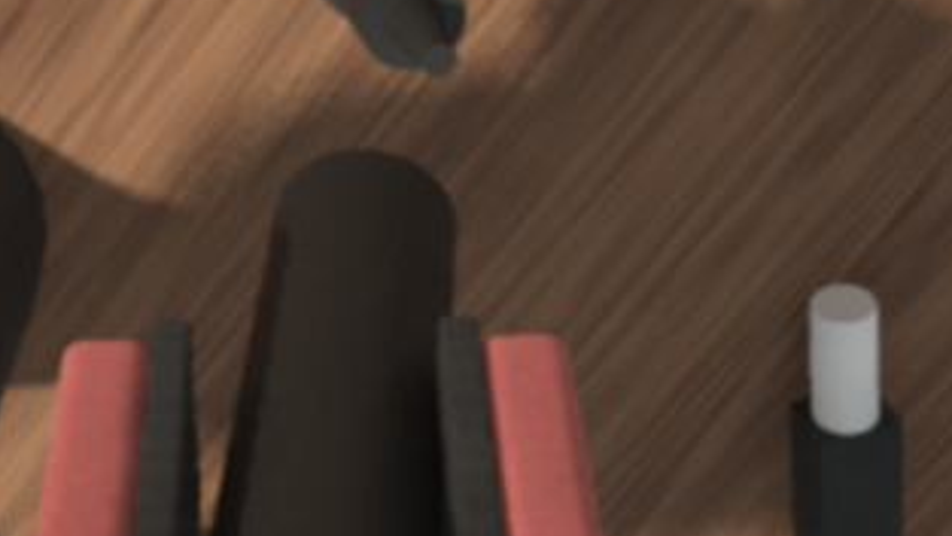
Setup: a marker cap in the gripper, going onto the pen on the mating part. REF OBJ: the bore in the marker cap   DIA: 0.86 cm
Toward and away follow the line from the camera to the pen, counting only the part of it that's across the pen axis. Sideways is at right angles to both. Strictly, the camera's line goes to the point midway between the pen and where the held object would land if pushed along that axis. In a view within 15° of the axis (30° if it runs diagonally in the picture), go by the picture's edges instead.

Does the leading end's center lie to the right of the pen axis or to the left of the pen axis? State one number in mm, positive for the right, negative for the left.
-9.1
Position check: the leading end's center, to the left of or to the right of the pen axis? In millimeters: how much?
9.1 mm left
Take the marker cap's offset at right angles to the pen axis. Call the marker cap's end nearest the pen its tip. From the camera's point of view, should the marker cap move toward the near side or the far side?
Toward the near side.
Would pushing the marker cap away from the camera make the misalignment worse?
Yes
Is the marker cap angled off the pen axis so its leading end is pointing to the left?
No
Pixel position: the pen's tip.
(439, 61)
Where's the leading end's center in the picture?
(365, 223)
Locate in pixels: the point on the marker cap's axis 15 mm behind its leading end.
(346, 375)
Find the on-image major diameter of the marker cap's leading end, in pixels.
183
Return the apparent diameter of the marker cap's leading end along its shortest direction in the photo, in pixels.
149
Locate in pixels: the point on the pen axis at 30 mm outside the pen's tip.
(608, 330)
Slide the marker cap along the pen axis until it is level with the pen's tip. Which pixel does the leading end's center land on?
(348, 187)
